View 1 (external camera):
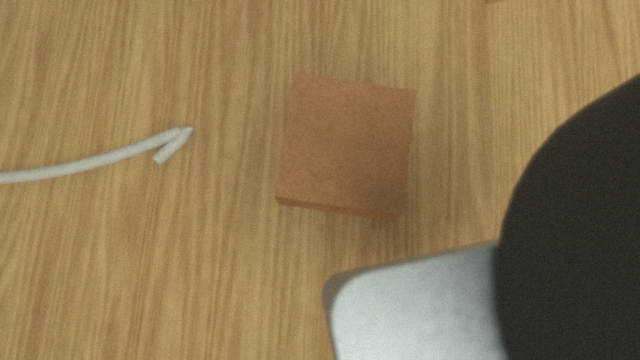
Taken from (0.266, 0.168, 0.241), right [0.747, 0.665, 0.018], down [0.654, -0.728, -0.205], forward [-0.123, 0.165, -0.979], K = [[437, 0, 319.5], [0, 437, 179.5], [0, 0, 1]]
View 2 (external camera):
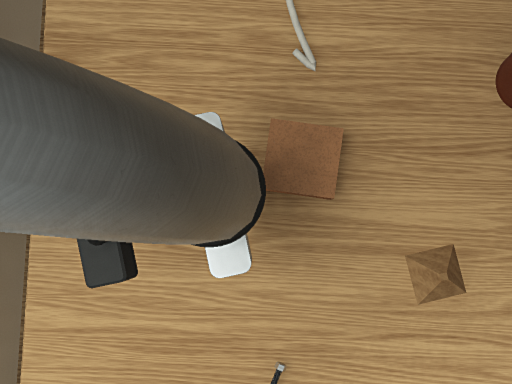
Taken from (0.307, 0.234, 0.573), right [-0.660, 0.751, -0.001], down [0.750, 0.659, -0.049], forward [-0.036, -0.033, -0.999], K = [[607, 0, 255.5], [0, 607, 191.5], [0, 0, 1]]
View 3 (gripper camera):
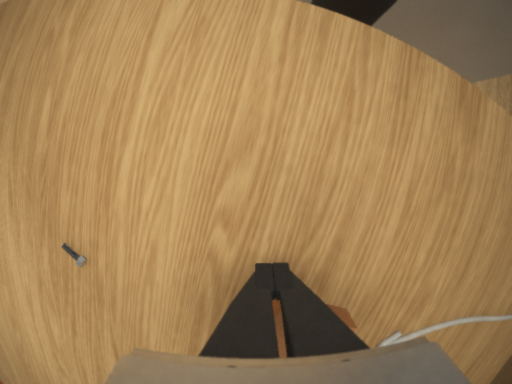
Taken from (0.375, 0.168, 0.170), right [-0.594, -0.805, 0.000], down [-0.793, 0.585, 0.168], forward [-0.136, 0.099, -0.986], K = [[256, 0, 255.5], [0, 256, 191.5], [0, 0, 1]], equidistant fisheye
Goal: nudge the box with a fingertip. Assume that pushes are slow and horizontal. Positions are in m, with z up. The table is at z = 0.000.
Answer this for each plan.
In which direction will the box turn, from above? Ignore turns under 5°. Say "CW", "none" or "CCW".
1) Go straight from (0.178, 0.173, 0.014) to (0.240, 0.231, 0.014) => none
